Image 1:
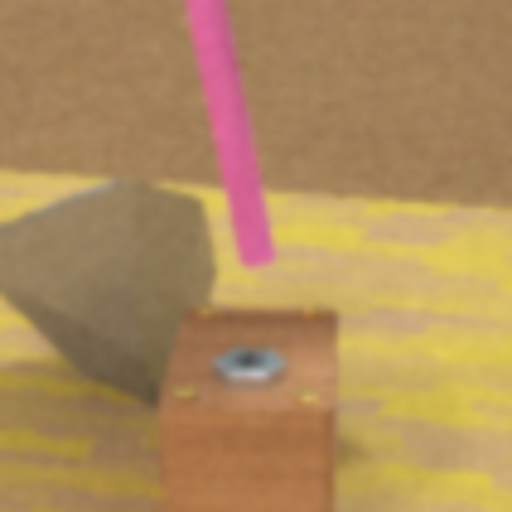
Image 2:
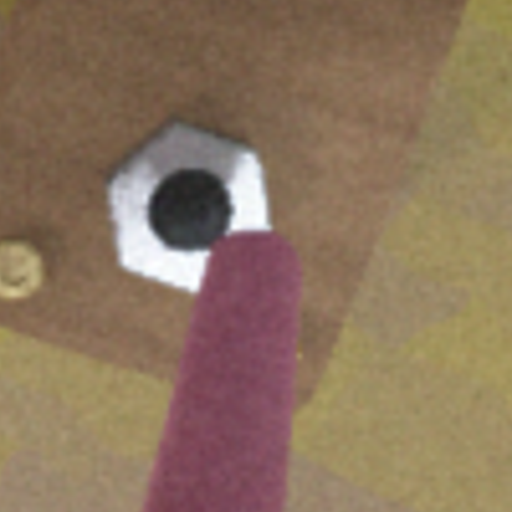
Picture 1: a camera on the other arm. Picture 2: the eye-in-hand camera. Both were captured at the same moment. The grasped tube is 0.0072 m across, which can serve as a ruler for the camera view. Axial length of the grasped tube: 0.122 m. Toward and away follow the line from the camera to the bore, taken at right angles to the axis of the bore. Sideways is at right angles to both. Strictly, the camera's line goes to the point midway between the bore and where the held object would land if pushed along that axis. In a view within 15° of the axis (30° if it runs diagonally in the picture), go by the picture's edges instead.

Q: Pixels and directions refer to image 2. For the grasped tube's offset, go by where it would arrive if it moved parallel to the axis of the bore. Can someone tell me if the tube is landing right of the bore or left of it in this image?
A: It's landing right of it.
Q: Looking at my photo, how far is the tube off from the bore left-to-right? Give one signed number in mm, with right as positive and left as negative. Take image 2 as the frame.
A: +1.7 mm
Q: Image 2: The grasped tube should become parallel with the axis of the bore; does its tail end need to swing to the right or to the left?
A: right
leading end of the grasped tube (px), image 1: (258, 259)
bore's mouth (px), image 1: (250, 360)
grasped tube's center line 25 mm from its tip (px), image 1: (234, 143)
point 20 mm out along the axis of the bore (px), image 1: (249, 267)
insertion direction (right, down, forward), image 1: [0.02, 0.94, 0.35]
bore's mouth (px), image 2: (190, 211)
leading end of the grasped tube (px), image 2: (252, 274)
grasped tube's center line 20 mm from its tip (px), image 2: (236, 373)
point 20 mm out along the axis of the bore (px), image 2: (223, 273)
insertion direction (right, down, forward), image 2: [0.01, -0.08, 1.00]
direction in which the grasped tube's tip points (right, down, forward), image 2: [0.21, -0.13, 0.97]
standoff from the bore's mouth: 21.5 mm
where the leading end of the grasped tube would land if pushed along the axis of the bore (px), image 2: (212, 208)
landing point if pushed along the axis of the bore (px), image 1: (258, 359)
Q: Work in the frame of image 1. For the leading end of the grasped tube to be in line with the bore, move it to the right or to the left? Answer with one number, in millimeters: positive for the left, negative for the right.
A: 1.7
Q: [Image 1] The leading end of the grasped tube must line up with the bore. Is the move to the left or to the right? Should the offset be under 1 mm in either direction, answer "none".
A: left
